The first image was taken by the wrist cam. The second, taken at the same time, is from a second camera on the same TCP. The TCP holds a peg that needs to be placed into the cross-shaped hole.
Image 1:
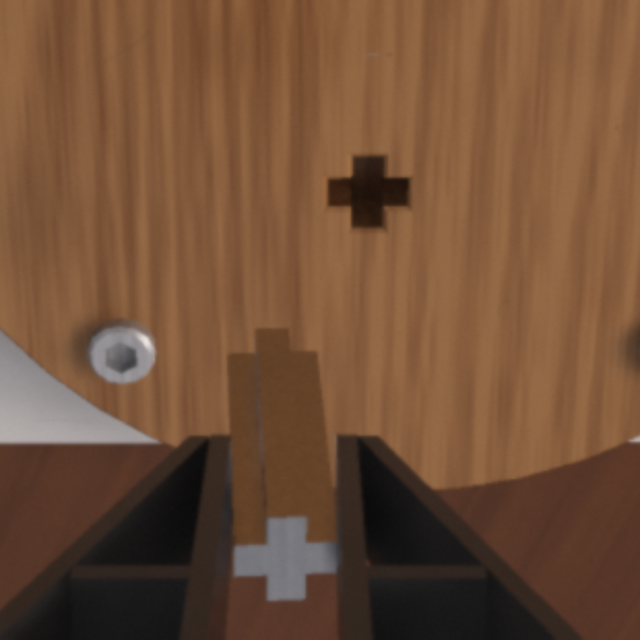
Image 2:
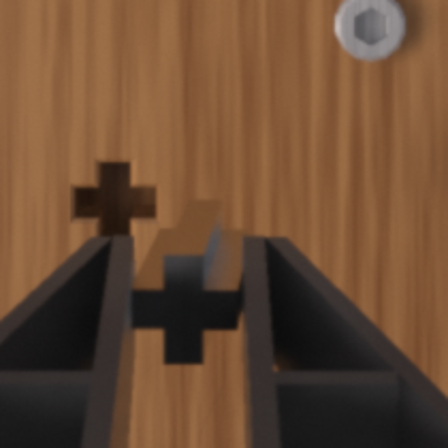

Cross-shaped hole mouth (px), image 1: x=367, y=194
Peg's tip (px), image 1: x=272, y=366
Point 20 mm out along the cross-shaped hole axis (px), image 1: x=374, y=301
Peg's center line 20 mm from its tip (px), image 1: x=283, y=522
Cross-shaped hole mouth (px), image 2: x=115, y=203
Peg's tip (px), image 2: x=205, y=246
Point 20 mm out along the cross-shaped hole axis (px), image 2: x=103, y=251
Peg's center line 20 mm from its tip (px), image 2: x=187, y=297
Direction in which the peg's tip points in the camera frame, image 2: [0.06, 0.04, 1.00]
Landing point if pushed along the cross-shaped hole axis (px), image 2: x=207, y=181
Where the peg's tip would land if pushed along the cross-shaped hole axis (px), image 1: x=276, y=213

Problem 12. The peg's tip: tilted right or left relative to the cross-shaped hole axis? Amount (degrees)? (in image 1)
Left, 3.4°

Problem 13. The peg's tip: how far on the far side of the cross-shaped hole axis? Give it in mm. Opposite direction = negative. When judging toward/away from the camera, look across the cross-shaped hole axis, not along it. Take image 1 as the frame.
2

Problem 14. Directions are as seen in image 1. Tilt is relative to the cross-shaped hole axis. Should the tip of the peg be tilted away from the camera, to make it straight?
Yes

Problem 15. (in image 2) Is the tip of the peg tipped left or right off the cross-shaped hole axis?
Right
